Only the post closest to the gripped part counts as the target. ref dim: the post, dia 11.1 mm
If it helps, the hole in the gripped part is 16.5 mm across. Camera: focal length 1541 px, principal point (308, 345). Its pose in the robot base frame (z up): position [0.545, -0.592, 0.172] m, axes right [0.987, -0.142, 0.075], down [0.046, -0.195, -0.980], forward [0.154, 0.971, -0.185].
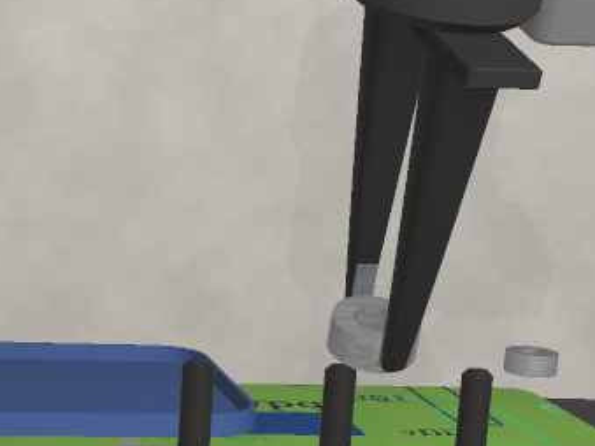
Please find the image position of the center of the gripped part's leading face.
(370, 349)
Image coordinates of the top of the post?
(341, 365)
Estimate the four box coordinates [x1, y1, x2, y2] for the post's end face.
[330, 363, 351, 367]
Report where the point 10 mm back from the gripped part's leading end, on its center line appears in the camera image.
(375, 324)
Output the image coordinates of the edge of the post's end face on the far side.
(341, 363)
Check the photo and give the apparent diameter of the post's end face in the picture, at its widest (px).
21 px
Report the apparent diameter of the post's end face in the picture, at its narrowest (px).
4 px
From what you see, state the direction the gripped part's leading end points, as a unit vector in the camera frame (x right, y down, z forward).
[-0.14, 0.85, 0.51]
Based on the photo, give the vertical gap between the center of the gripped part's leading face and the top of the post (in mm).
6 mm
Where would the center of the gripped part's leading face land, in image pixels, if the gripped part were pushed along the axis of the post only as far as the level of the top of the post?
(369, 367)
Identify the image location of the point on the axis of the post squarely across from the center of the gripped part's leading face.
(342, 346)
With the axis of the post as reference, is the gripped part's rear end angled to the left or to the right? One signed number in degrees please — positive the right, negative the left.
5
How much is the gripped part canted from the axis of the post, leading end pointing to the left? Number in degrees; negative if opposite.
5
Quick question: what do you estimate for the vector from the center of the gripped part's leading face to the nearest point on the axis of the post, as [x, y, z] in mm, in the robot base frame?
[-9.4, 2.5, 0.0]
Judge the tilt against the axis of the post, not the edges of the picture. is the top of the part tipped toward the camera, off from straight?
yes
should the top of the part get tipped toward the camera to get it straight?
no
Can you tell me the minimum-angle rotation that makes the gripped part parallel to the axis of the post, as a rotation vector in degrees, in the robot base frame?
[-21, -1, 0]
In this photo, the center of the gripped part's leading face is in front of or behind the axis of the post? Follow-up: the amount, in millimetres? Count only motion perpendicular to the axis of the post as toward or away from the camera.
Can't tell exactly from this view: somewhere between 3 mm in front and 10 mm behind. A closer look or another angle would help.
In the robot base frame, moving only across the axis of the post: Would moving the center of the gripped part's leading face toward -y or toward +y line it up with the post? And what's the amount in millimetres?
Unclear from this view: somewhere between 1 mm -y and 9 mm +y. A closer look or another angle would help.
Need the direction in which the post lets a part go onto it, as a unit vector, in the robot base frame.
[0.00, 0.00, -1.00]
